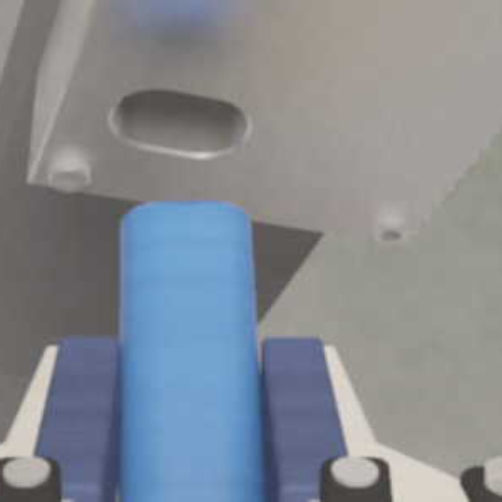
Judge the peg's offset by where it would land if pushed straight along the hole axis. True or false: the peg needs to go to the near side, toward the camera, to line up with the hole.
False
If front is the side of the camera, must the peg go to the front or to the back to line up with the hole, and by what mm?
To the back, 1 mm.
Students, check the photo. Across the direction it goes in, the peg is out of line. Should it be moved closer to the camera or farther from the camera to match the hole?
Farther
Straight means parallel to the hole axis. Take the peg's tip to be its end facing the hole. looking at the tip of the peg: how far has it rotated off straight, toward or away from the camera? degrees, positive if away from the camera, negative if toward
-5.4°
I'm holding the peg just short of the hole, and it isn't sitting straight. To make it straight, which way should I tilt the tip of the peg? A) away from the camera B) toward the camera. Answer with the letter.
A
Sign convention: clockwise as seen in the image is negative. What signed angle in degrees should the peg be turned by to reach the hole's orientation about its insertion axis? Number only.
-17.4
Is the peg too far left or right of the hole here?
right
